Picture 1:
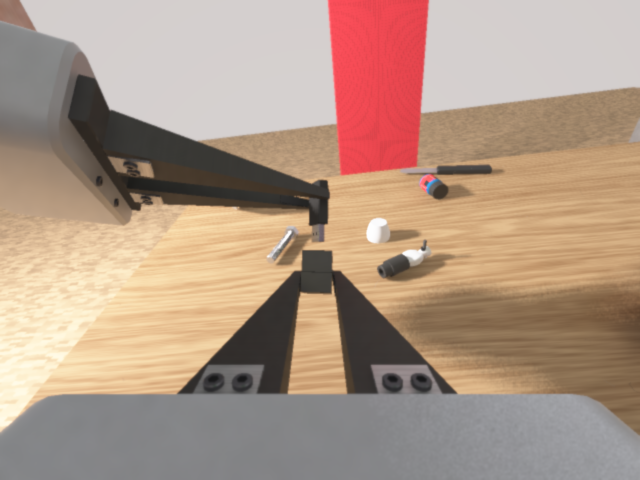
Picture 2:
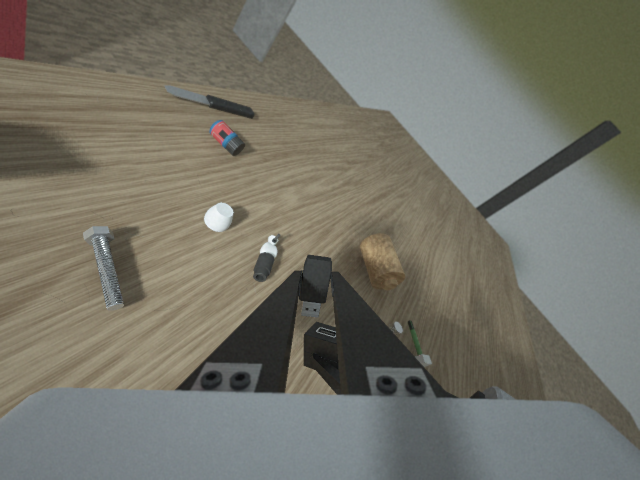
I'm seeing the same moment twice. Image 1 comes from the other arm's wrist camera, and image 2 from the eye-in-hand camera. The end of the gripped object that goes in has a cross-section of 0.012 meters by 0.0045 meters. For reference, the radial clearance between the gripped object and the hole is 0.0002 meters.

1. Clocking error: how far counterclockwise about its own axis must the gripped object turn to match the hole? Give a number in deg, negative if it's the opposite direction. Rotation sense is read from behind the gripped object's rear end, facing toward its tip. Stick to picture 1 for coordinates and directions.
-28

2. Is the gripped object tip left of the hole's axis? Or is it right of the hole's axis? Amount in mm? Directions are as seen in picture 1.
1 mm left

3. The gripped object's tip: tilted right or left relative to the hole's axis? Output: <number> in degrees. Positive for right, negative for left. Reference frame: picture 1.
1

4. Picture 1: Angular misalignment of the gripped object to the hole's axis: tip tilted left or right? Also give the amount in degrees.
1 degree right

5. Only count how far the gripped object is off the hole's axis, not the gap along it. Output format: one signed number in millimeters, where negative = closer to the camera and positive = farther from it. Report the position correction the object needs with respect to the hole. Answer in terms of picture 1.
-13

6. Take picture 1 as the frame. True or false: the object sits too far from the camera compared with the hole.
True

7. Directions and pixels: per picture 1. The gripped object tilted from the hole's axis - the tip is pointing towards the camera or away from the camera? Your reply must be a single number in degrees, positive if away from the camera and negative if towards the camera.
8
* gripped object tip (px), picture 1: (317, 242)
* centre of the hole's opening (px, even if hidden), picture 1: (318, 253)
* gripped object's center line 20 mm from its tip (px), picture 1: (318, 213)
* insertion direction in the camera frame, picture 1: [-0.03, 0.98, -0.21]
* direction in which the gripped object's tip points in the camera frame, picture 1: [-0.02, 1.00, -0.06]
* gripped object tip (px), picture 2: (309, 315)
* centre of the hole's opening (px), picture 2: (327, 332)
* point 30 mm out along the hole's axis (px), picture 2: (328, 290)
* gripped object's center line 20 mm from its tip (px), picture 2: (314, 288)
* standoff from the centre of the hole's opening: 10 mm
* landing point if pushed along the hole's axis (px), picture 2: (309, 328)
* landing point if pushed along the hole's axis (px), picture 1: (317, 256)
